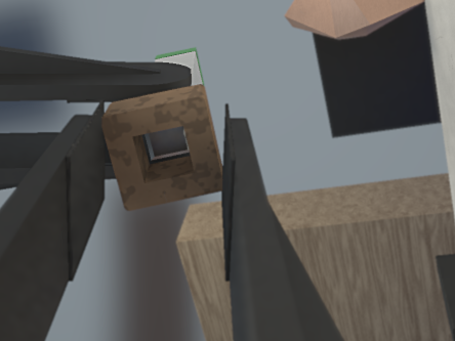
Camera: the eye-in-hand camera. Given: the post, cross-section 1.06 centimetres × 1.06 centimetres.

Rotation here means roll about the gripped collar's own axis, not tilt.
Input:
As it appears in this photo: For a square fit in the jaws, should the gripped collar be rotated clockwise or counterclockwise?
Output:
clockwise

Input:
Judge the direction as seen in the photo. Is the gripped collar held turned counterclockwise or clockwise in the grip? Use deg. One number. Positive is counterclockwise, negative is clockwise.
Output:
14

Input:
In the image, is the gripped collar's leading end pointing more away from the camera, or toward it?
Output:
away

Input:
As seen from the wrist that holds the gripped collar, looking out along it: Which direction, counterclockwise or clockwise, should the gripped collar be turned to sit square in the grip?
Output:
clockwise
